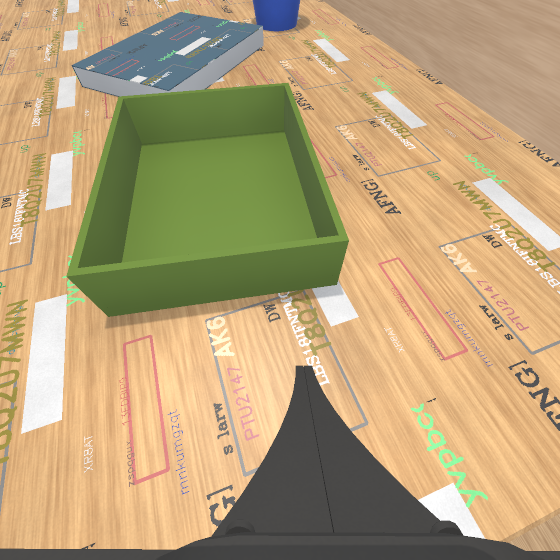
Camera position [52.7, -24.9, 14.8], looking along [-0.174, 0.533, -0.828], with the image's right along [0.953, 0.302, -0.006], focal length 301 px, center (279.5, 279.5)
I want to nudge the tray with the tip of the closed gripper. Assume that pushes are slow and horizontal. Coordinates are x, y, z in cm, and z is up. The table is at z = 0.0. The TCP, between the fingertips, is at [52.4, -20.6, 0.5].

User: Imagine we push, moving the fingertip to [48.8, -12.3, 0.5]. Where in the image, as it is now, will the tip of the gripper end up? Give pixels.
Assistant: [282, 234]

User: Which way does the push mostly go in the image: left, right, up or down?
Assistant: up

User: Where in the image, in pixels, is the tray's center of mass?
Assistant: [216, 187]

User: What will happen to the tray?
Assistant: It slides, and turns counterclockwise by about 10° (seen from above).
